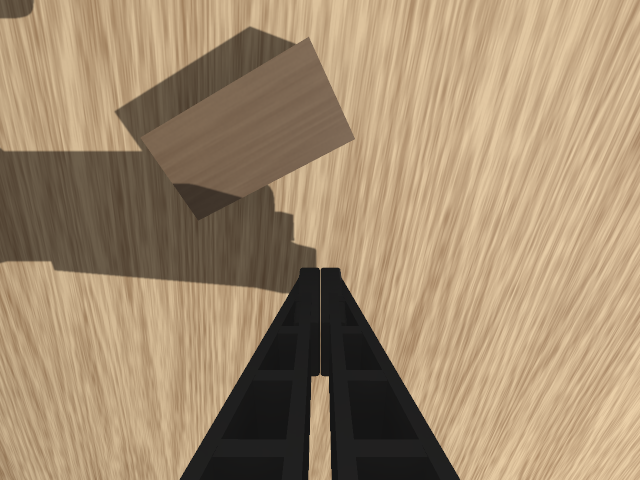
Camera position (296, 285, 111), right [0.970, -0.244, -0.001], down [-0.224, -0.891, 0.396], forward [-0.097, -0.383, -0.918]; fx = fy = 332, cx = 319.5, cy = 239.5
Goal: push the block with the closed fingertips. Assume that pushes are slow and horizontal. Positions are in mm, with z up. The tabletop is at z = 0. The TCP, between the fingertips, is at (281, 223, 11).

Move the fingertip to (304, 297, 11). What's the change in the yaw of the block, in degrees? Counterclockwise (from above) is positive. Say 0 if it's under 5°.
45
